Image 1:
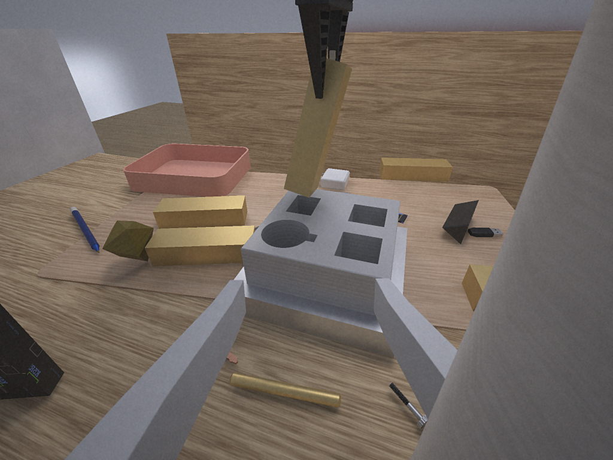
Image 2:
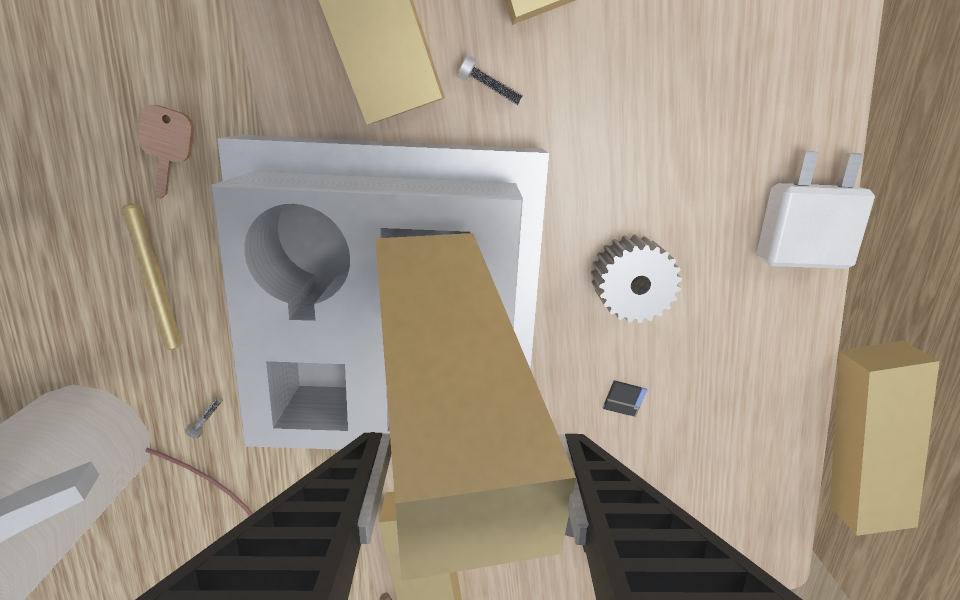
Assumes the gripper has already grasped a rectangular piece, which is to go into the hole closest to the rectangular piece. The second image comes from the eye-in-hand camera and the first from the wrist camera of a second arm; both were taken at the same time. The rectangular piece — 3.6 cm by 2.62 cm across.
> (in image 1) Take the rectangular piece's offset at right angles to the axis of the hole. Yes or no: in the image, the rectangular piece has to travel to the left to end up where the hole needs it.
No
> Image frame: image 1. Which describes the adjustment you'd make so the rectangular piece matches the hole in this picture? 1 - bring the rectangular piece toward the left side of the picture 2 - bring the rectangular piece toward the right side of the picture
2
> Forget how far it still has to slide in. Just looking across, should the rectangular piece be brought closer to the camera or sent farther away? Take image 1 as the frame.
closer
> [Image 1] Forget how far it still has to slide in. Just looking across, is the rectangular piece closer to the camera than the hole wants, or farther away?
farther away
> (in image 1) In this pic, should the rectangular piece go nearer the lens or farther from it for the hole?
Nearer
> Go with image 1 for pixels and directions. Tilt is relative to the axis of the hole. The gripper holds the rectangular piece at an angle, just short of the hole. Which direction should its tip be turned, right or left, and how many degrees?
Right, 15 degrees
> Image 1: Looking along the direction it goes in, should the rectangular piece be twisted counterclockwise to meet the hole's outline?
No.
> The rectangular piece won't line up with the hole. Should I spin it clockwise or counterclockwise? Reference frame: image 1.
Spin it 2° clockwise.
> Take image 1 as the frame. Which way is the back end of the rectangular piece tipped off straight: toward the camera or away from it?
The back end is tipped away from the camera.
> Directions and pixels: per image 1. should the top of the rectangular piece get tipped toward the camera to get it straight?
yes
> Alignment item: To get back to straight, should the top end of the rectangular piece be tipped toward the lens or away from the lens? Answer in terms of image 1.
The top end should be tipped 7° toward the lens.
